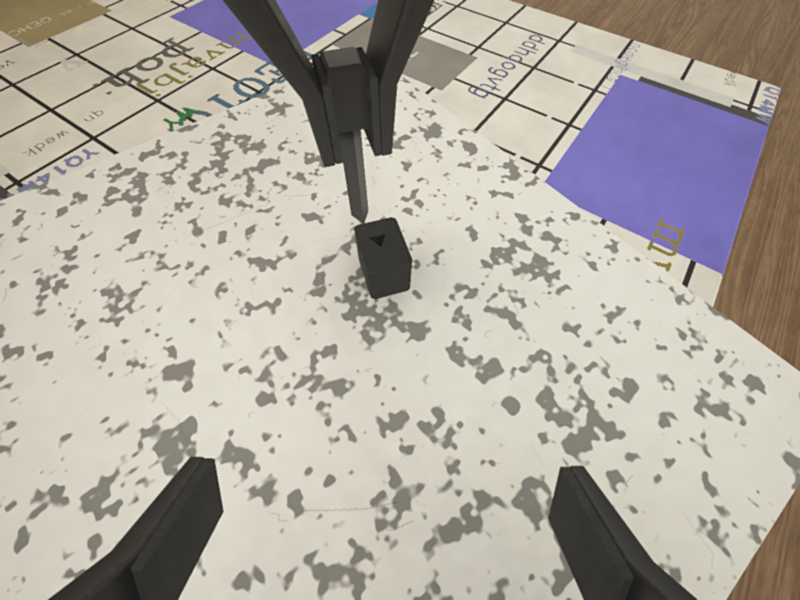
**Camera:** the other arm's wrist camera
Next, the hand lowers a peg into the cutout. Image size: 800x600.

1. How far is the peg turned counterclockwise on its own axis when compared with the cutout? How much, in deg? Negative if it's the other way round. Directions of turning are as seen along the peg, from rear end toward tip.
0

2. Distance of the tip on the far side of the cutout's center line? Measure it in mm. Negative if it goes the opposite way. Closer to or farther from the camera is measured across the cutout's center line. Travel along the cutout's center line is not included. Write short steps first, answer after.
Tip at (361, 217), cutout at (378, 239)
Gap along the axis ≈ 23.6 mm
Pushed straight in, it lands at (365, 248)
Its miss has a component of 7.7 px closer to the camera
Scale that way ≈ 1.55 px/mm
Offset = 7.7 / 1.55 = 5.0 mm
Final answer: -5.0

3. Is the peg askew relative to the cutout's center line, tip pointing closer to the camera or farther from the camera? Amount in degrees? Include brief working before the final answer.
If it were straight, the peg would be seen about 42° from end-on
It's seen about 43° from end-on
Its rear end leans 43 - 42 = 1° farther from the camera, so its tip points closer to the camera
Final answer: Closer, 1°
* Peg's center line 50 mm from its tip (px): (348, 113)
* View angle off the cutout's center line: 38°
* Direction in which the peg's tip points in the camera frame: [-0.01, 0.49, 0.87]
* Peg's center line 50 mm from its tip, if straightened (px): (348, 114)
